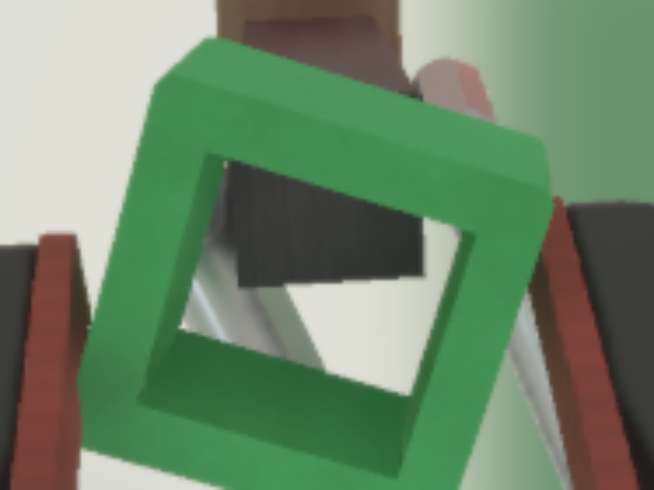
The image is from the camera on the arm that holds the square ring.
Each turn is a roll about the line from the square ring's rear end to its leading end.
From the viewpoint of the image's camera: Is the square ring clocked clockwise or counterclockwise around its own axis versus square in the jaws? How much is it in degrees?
20° clockwise

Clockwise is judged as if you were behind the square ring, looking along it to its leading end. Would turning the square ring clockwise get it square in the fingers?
No
